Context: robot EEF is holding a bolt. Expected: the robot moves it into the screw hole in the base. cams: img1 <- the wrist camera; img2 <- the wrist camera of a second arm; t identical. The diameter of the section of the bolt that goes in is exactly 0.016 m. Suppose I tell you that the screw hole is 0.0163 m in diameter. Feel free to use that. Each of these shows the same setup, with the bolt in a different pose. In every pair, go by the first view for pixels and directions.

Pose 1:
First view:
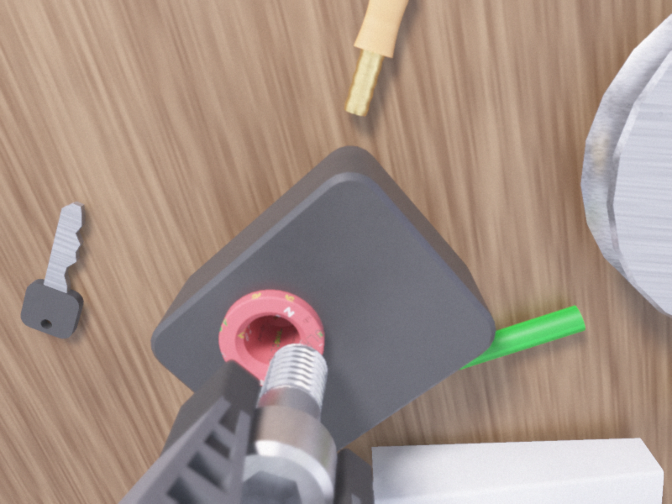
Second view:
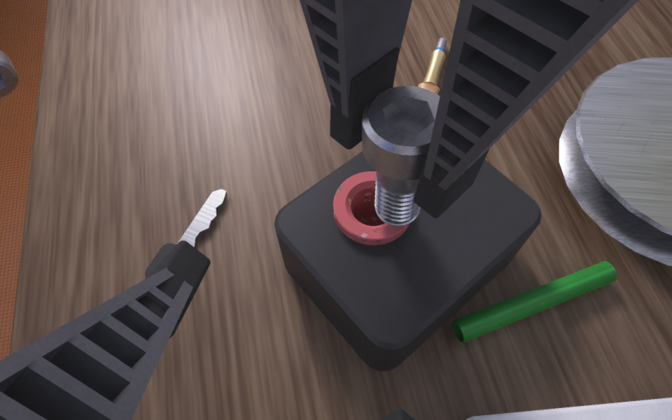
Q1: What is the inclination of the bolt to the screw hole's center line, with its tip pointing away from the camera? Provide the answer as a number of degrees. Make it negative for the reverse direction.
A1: 1

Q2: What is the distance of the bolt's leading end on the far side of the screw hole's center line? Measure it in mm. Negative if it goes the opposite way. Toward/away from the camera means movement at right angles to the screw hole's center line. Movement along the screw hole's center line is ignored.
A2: 2.6

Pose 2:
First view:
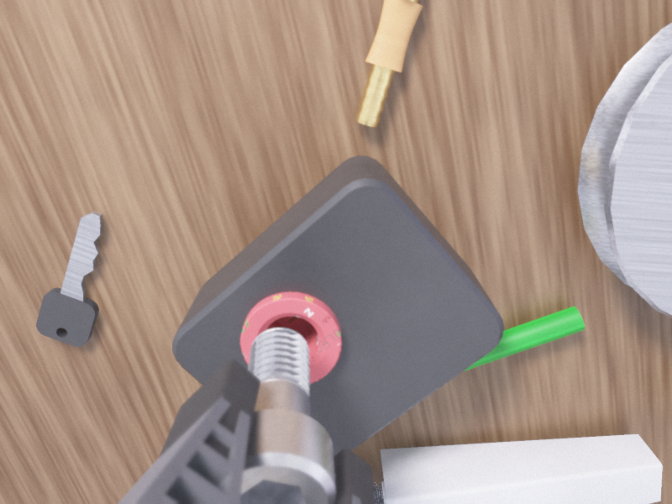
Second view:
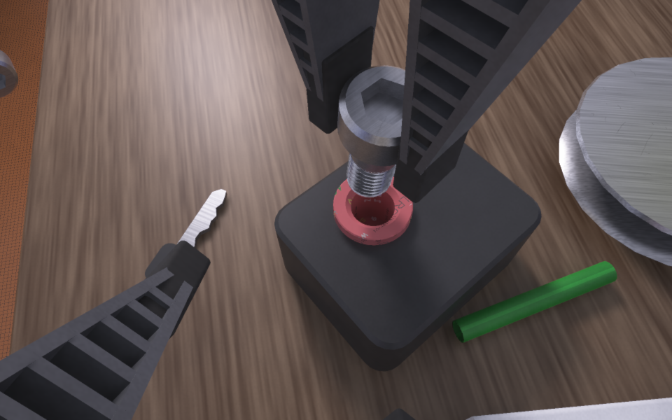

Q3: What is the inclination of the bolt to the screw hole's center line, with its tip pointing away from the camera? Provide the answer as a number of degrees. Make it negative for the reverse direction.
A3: -8

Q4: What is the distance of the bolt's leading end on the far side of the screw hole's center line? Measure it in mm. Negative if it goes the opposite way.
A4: -3.9
